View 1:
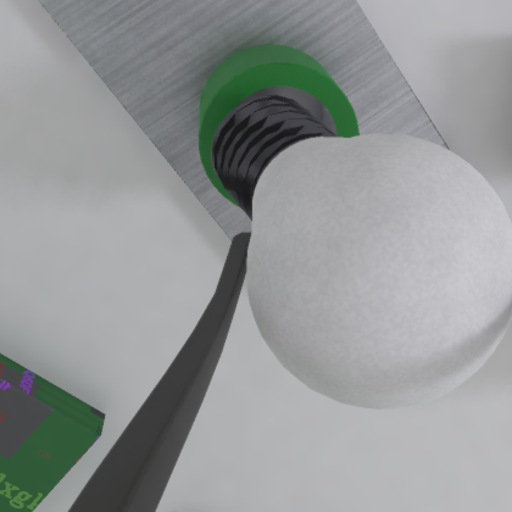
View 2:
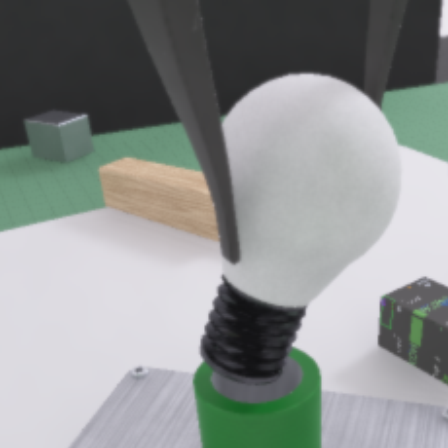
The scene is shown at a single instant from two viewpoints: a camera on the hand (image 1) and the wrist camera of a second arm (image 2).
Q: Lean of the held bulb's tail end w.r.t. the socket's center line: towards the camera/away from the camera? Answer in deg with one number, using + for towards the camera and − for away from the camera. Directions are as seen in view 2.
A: -3
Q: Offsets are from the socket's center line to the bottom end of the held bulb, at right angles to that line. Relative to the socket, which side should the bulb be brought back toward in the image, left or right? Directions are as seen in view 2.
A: Right
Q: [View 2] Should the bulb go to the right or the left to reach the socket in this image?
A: The right
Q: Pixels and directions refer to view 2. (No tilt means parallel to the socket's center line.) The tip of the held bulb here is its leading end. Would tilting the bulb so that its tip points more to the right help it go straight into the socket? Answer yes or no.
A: yes
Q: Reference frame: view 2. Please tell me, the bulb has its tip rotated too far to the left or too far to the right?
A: Too far to the left.
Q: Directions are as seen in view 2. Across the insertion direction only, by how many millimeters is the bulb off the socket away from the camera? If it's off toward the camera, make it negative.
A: -1.8 mm
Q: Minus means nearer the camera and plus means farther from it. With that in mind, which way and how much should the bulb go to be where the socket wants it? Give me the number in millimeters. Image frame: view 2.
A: +1.8 mm
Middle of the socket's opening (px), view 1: [281, 142]
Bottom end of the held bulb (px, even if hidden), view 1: [262, 144]
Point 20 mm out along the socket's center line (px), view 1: [289, 165]
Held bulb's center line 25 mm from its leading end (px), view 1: [309, 192]
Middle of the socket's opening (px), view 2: [257, 375]
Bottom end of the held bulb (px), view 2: [240, 361]
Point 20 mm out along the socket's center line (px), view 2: [253, 317]
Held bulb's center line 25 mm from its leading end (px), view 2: [267, 286]
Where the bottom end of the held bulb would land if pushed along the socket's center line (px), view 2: [241, 379]
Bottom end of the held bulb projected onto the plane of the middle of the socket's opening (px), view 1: [260, 137]
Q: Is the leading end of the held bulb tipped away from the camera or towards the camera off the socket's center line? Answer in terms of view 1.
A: Towards
